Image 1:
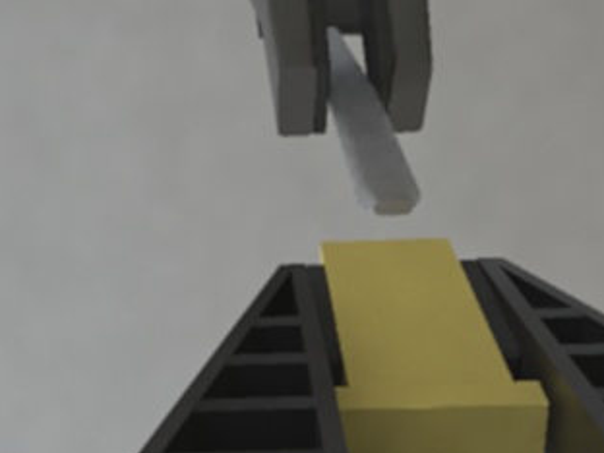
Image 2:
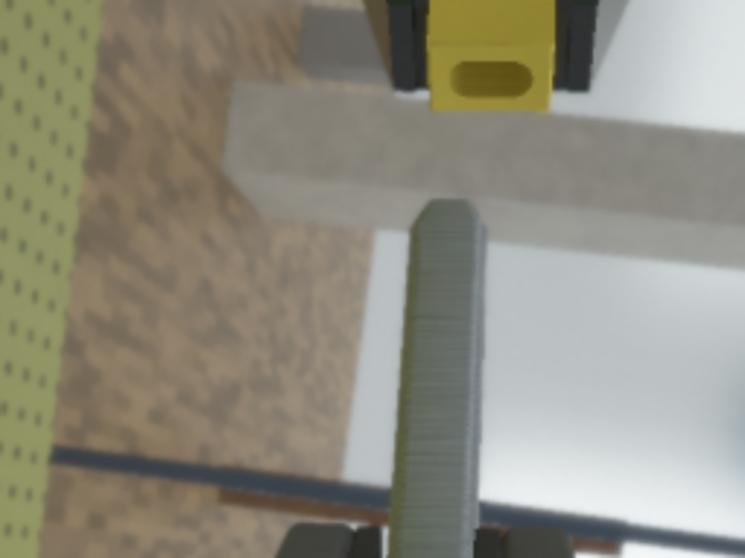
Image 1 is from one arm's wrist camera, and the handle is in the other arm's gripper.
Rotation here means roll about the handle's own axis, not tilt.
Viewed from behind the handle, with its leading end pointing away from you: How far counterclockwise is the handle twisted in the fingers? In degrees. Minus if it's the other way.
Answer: 0
